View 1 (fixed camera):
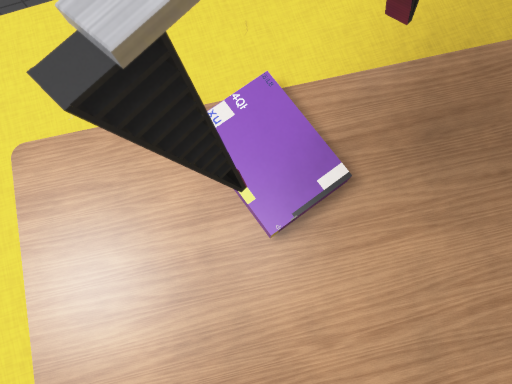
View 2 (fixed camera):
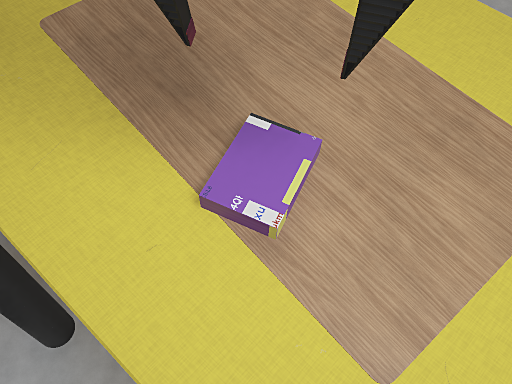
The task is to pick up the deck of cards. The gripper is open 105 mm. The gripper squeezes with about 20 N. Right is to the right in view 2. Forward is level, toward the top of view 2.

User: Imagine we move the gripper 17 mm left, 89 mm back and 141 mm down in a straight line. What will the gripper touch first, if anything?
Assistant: The table
